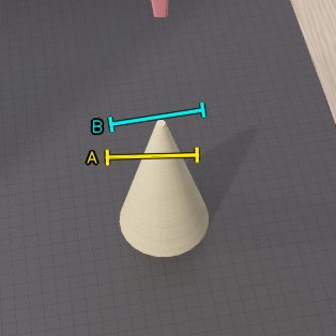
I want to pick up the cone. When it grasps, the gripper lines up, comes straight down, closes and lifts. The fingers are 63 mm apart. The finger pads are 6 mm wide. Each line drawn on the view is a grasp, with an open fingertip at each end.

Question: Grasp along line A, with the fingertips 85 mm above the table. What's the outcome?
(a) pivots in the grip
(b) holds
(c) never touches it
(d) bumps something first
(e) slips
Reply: b
